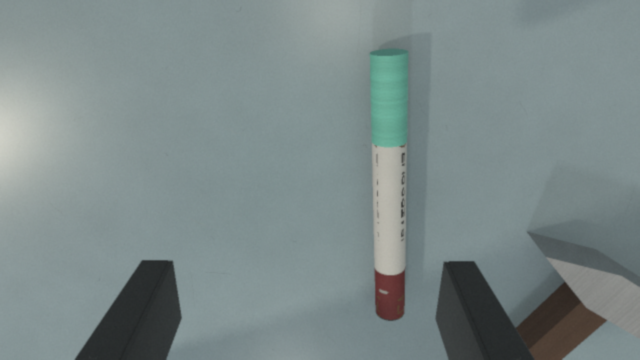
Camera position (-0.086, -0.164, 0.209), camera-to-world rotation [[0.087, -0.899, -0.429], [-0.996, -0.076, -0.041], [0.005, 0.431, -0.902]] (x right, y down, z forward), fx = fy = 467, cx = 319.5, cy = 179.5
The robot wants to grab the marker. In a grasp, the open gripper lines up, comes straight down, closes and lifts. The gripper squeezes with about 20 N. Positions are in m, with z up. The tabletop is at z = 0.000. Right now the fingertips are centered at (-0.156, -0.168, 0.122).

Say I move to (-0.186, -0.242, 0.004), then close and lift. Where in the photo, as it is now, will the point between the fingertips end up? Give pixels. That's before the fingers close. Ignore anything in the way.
(458, 196)

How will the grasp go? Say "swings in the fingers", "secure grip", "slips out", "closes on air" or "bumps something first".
bumps something first
